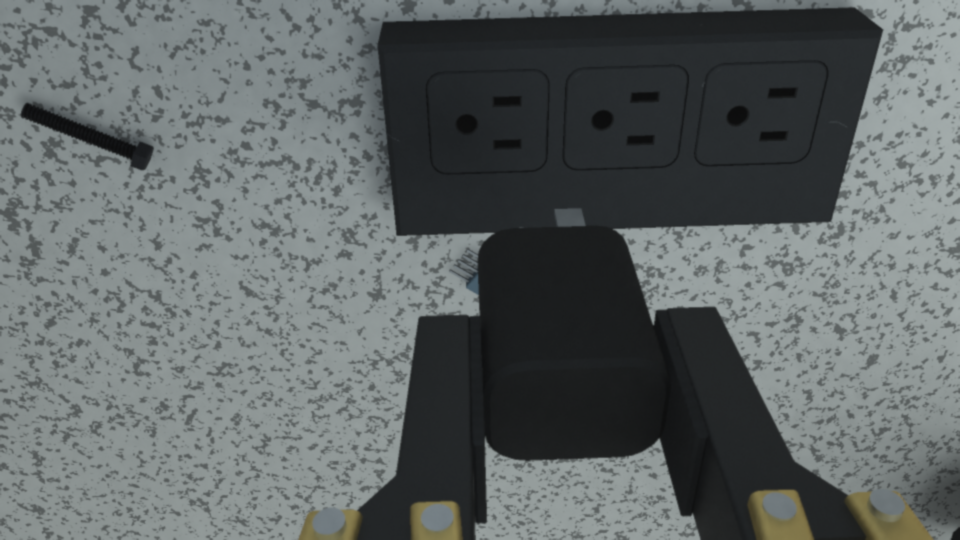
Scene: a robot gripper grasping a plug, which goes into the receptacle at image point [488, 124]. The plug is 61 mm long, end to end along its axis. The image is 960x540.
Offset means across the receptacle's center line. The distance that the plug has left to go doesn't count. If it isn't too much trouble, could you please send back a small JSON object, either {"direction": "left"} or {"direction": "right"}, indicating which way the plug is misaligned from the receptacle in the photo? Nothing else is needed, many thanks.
{"direction": "right"}
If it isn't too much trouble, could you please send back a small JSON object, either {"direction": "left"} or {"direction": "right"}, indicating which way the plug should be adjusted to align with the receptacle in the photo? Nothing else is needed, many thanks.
{"direction": "left"}
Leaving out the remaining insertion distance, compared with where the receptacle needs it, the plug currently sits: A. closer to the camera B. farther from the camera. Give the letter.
B
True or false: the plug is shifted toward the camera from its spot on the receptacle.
False
